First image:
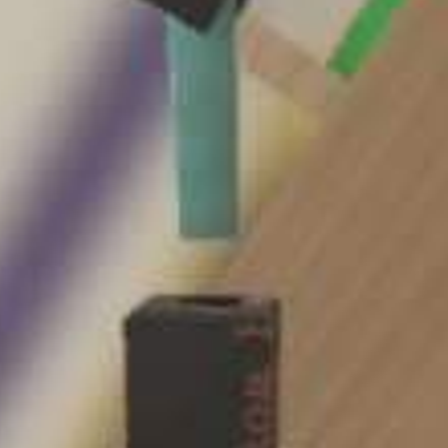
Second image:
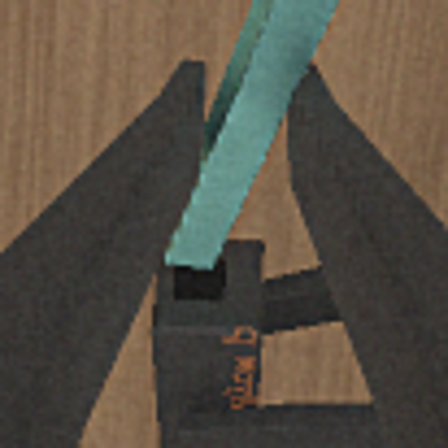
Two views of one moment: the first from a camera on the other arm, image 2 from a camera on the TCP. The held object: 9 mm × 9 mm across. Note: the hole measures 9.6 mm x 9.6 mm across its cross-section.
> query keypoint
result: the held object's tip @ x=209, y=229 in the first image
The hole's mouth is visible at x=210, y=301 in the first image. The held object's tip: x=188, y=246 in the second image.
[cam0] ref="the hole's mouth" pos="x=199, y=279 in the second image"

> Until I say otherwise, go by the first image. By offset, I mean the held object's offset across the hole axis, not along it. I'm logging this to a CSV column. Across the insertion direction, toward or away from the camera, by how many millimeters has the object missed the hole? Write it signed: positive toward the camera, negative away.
-2
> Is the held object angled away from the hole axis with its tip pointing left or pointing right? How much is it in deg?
right, 2°
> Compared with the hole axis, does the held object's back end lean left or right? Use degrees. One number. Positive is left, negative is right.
+2
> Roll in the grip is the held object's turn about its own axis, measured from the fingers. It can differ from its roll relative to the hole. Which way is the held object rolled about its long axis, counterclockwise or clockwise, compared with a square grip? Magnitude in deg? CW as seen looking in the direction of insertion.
counterclockwise, 5°
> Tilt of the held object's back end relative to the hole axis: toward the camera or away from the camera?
toward
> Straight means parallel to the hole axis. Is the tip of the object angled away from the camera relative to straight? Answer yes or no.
yes
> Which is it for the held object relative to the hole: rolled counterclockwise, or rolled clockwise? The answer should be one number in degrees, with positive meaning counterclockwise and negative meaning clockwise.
+5
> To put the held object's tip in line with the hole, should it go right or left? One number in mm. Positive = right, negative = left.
0
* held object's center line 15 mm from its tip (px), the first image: x=206, y=129
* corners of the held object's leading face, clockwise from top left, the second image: x=163, y=222, x=211, y=229, x=213, y=269, x=164, y=263
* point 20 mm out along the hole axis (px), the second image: x=198, y=212
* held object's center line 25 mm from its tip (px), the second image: x=226, y=157
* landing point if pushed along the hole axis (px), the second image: x=189, y=280
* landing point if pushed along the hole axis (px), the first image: x=209, y=299
